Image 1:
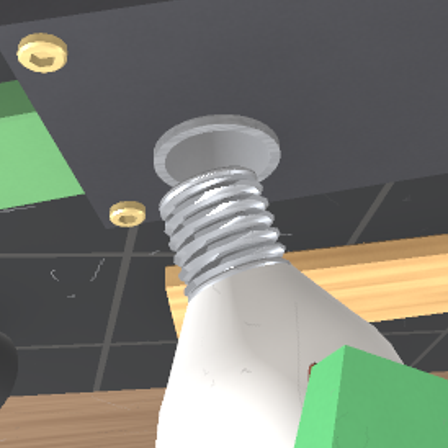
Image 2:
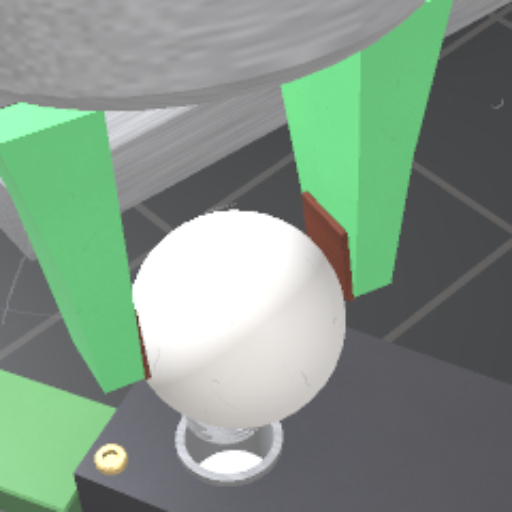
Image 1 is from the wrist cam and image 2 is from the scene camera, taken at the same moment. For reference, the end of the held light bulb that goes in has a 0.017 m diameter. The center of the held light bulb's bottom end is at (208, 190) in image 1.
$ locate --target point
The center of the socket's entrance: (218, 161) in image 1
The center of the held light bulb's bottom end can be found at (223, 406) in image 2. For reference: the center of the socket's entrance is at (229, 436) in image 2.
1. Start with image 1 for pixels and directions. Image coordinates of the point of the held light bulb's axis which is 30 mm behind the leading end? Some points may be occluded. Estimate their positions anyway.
(270, 371)

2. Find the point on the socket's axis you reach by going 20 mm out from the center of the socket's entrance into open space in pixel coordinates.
(226, 270)

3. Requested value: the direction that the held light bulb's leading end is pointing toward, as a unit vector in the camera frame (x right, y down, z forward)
[-0.37, -0.82, 0.43]

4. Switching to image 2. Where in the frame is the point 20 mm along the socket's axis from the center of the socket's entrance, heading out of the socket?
(223, 373)

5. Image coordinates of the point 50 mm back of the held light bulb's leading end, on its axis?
(241, 289)

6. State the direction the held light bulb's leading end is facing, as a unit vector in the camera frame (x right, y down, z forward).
[-0.09, 0.38, 0.92]

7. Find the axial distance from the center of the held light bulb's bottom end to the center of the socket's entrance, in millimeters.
6.5 mm

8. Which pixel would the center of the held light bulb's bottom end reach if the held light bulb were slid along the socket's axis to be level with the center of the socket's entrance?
(225, 426)

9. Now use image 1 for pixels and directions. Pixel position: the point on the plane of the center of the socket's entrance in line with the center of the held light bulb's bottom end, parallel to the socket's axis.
(205, 157)

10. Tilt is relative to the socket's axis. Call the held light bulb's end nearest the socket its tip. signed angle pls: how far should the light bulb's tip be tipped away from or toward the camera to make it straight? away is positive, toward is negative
+9°

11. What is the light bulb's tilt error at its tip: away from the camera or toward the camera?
The tip is off by 9° toward the camera.

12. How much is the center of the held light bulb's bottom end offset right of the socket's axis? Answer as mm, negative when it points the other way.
-2.0

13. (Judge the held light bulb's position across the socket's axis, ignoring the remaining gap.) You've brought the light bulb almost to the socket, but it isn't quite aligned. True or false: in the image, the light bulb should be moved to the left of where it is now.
False

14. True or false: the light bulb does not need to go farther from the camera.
False

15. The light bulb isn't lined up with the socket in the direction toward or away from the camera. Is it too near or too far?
Too near

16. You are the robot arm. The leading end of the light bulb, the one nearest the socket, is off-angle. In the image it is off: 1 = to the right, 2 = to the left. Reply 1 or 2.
2
